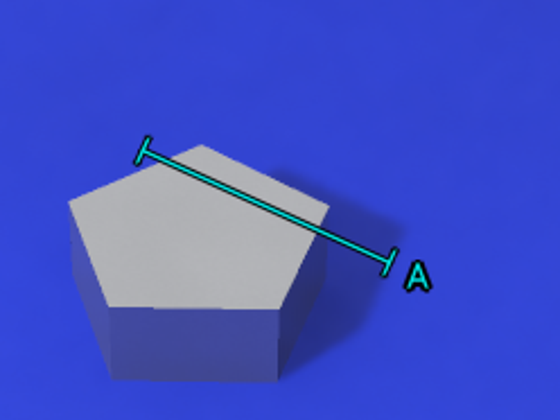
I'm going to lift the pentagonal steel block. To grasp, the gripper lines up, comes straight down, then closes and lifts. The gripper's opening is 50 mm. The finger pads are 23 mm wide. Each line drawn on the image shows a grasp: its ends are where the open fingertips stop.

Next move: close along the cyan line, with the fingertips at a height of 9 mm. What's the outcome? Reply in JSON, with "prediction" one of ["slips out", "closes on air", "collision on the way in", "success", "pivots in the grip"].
{"prediction": "success"}
